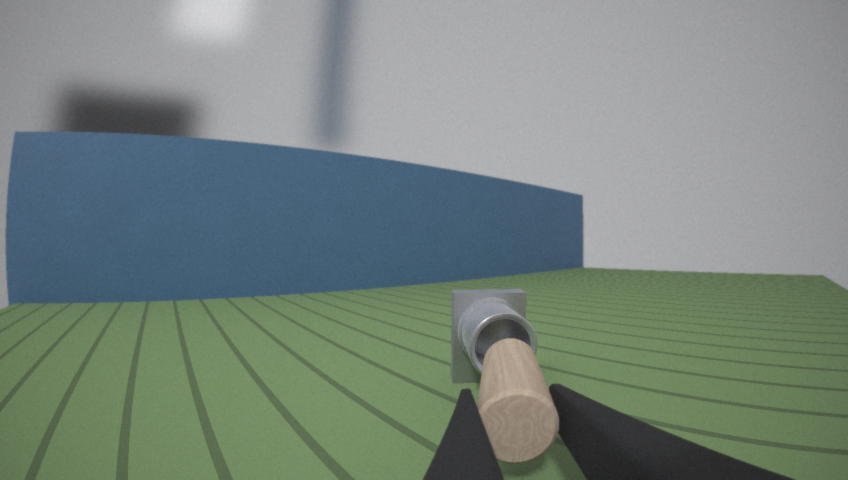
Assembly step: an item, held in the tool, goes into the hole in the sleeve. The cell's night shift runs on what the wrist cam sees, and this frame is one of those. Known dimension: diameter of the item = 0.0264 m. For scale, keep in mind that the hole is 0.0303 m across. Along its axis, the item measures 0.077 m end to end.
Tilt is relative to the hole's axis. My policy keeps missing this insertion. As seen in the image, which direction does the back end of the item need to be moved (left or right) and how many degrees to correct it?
Right, 11 degrees

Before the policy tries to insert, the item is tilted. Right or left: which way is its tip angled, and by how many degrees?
Right, 11 degrees

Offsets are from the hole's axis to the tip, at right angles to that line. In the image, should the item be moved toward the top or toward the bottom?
Top

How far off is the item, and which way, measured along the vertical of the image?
5 mm toward the bottom

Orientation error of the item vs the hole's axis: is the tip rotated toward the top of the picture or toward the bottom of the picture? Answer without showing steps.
down

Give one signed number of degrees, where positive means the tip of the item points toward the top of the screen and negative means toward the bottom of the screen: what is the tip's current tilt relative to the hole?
-3
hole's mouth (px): (503, 347)
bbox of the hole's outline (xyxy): [475, 319, 531, 374]
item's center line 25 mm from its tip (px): (511, 378)
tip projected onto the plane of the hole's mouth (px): (504, 356)
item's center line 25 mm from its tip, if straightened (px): (522, 380)
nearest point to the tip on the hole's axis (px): (509, 354)
